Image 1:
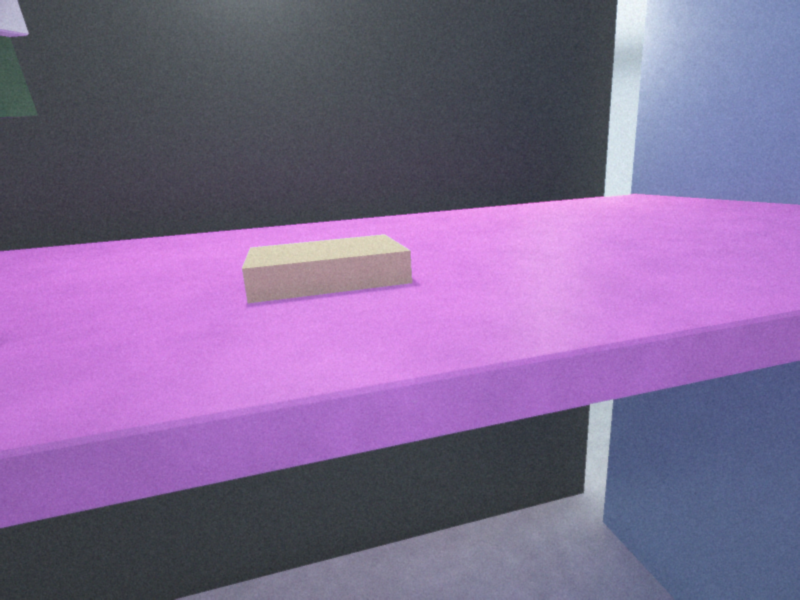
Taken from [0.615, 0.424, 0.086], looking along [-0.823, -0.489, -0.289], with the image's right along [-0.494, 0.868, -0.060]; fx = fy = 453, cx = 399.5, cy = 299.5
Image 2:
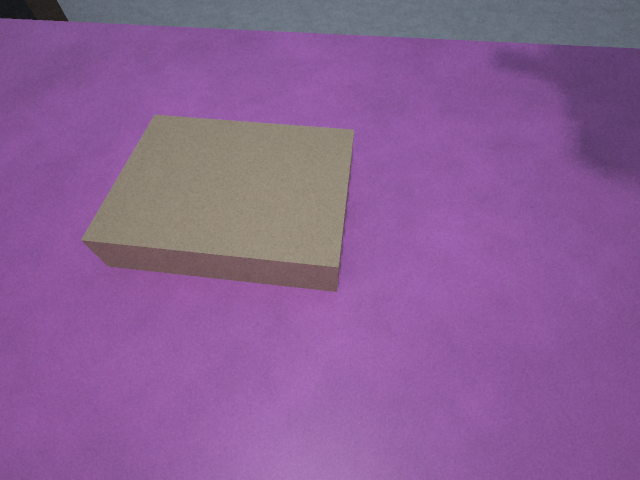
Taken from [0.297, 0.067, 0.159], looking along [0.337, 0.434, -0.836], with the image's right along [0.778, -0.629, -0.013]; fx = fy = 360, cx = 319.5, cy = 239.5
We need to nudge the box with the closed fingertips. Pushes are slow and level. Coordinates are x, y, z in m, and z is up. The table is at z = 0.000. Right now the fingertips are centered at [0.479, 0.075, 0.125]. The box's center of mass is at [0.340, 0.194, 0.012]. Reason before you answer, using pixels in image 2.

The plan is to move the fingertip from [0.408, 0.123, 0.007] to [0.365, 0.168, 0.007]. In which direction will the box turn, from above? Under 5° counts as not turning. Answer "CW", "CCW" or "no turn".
Center of mass: [236, 194]
Path: [422, 217] to [304, 206]
The line of the push goes through the center of mass.
That leaves almost no lever to turn it.
Answer: no turn
